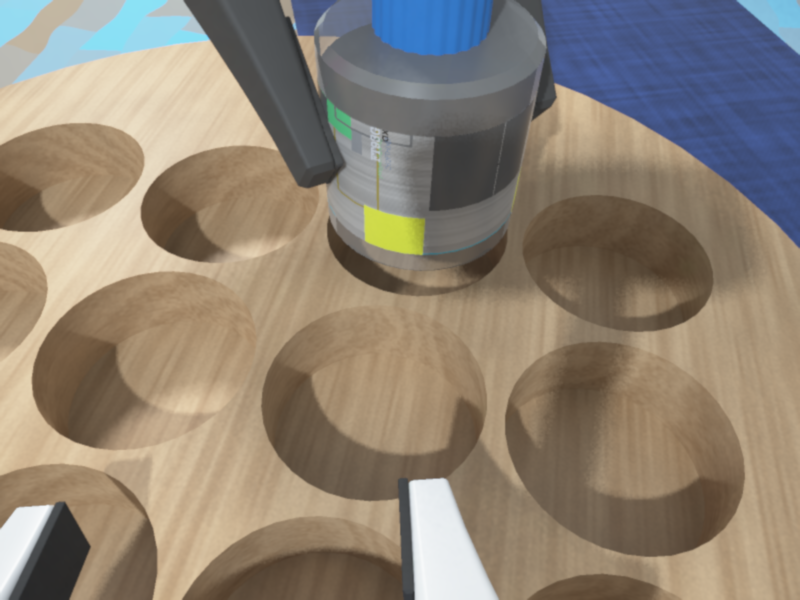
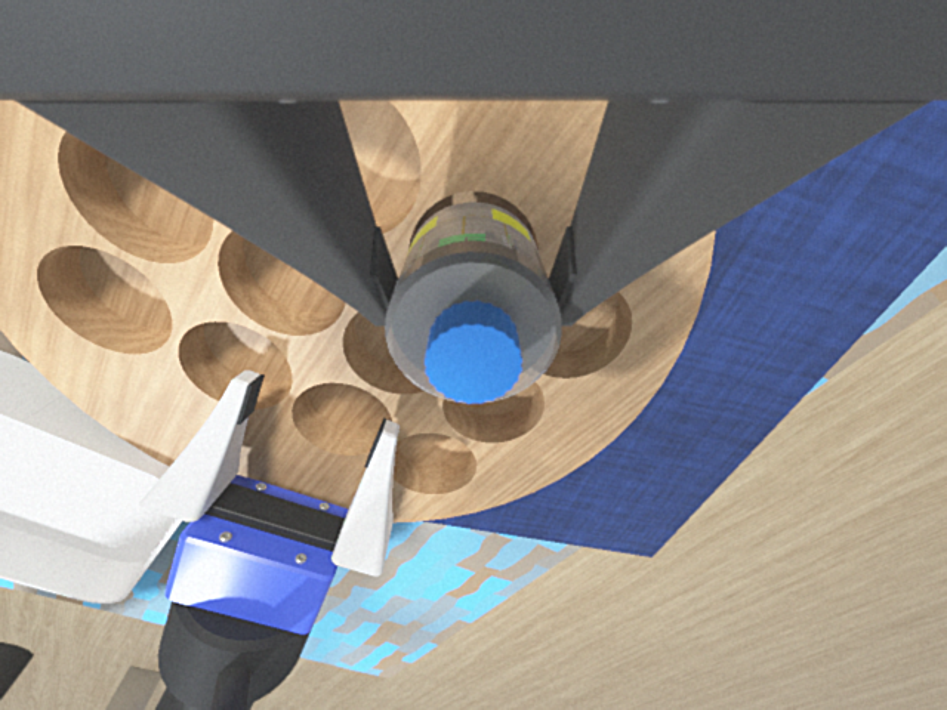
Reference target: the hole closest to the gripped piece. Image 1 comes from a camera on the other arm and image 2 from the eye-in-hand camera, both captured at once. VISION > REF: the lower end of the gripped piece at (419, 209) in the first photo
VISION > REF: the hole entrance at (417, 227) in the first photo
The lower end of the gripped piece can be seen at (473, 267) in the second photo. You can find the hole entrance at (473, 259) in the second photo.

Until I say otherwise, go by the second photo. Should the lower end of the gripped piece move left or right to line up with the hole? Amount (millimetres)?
0.0 mm
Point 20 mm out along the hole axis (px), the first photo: (420, 169)
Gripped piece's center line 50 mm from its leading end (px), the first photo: (430, 28)
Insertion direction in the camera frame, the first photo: [-0.02, 0.64, 0.77]
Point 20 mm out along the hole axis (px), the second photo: (473, 280)
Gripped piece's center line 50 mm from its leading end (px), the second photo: (473, 339)
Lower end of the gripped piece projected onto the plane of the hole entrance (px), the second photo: (473, 260)
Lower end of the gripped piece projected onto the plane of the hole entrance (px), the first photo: (418, 228)
